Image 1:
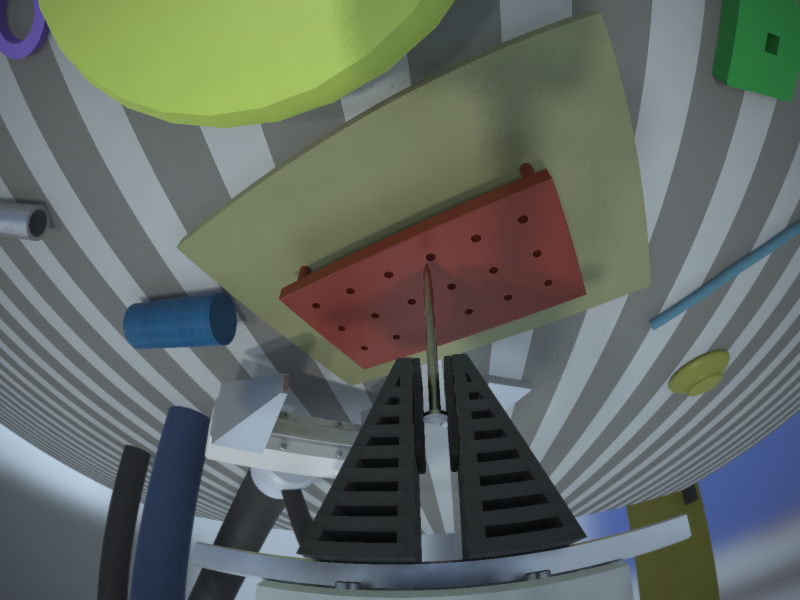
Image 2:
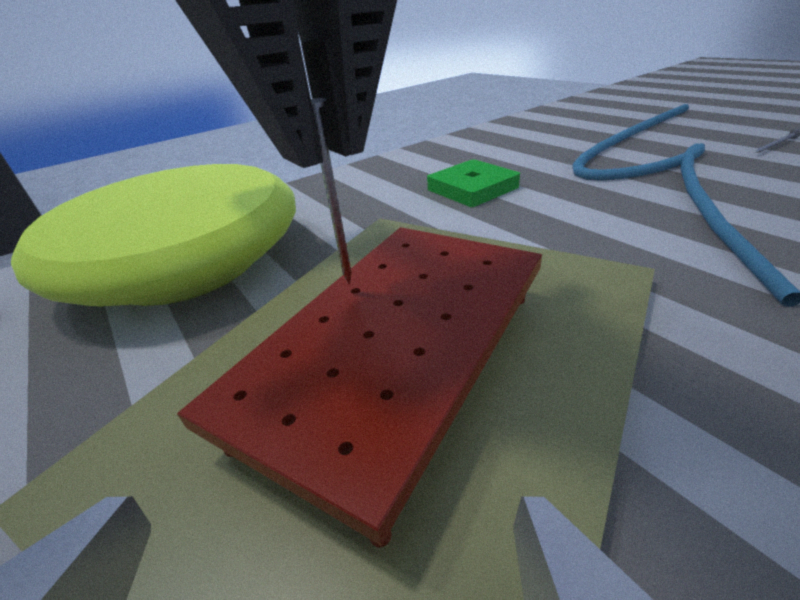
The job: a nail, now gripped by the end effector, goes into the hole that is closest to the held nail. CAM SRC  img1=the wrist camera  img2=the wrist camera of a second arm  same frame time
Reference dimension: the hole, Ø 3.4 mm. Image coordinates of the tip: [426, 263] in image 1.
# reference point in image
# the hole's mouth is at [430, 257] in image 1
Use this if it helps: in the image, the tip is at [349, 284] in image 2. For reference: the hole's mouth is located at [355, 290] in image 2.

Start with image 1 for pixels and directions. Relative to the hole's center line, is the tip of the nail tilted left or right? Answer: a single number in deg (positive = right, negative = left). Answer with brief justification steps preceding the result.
Tip at [426, 263]
50 mm back along its center line: [434, 401]
If it were straight, that would be at [434, 401]
The difference has a component of 0.0 px right
At about 4.0 px/mm, that's 0.0 / 4.0 = 0.0 mm
Its tail end leans asin(0.0 / 50) = 0° that way
Answer: 0
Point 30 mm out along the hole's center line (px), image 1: [436, 328]
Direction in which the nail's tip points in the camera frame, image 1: [0.00, -0.75, 0.66]
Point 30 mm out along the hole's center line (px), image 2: [339, 206]
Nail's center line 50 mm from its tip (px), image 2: [317, 121]
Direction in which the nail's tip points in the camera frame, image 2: [0.08, 0.80, 0.60]
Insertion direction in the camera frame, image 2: [0.08, 0.80, 0.60]
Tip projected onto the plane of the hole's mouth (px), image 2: [350, 292]
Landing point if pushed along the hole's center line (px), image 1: [426, 257]
